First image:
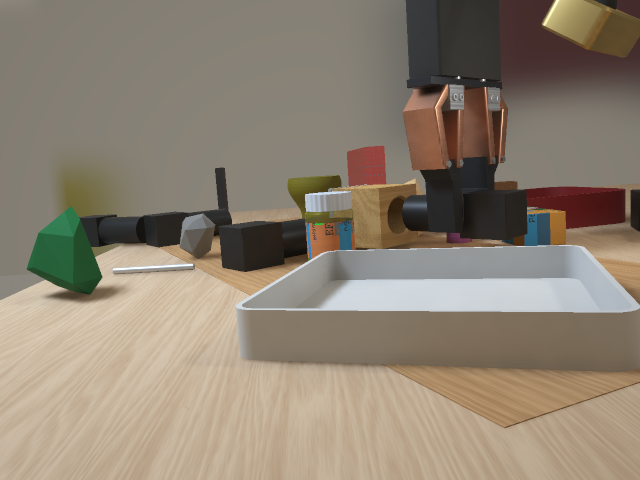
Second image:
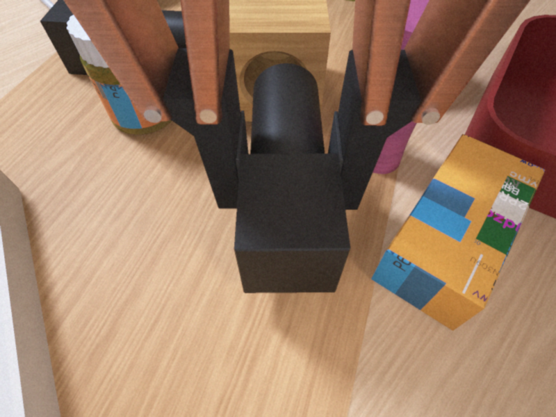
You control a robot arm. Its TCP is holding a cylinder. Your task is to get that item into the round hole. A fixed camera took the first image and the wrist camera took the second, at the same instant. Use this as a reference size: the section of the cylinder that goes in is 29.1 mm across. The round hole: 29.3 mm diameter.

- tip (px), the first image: [412, 212]
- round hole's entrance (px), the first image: [400, 216]
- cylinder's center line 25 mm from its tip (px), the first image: [439, 213]
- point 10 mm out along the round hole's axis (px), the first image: [410, 216]
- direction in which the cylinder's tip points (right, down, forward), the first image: [-0.71, -0.04, 0.70]
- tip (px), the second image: [285, 92]
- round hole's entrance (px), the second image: [274, 83]
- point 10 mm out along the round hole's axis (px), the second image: [274, 97]
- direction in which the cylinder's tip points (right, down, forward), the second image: [-0.01, -0.83, 0.56]
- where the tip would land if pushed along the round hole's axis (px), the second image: [285, 79]
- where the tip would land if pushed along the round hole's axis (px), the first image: [403, 212]
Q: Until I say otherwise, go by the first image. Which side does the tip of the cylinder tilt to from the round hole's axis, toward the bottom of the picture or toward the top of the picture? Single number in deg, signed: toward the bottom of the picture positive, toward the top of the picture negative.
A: 0
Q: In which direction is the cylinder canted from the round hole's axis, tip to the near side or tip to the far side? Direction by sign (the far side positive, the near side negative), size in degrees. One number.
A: -1
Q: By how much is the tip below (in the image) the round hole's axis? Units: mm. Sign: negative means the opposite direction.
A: -3
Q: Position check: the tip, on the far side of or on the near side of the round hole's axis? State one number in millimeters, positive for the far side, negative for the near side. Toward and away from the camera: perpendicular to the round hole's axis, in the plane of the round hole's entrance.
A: 5
